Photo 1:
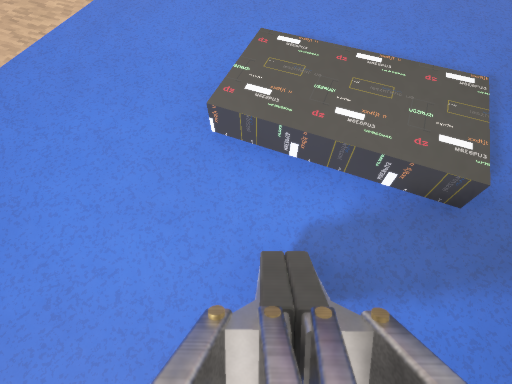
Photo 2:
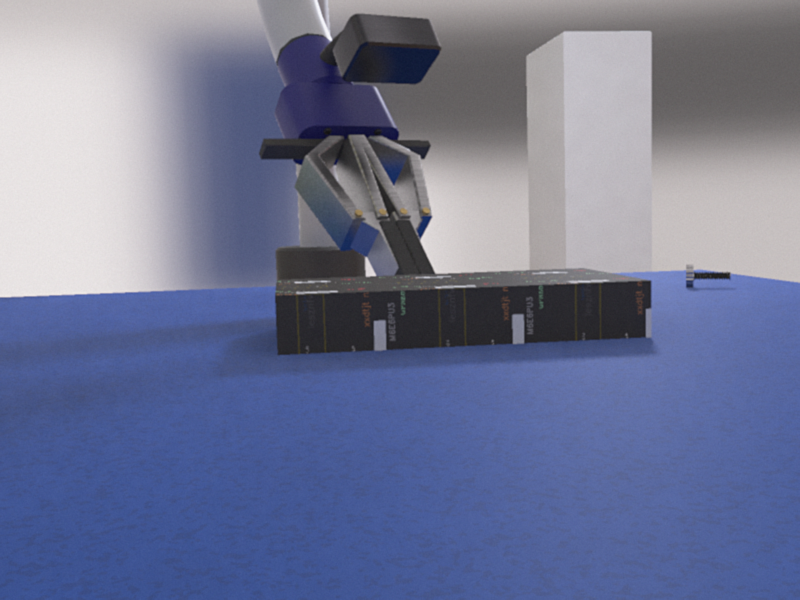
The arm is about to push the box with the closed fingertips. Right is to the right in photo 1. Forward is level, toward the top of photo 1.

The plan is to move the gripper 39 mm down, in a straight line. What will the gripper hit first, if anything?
The table

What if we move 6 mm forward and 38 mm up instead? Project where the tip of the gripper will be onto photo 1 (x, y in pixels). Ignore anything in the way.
(290, 230)
